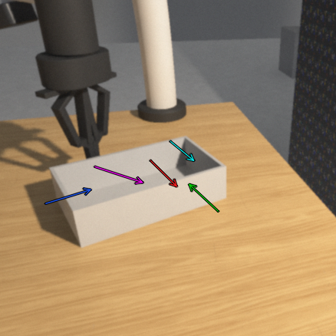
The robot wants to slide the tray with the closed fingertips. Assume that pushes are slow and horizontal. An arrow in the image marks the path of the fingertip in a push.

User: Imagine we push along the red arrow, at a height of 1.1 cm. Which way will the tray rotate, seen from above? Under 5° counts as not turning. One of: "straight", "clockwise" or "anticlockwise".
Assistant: clockwise
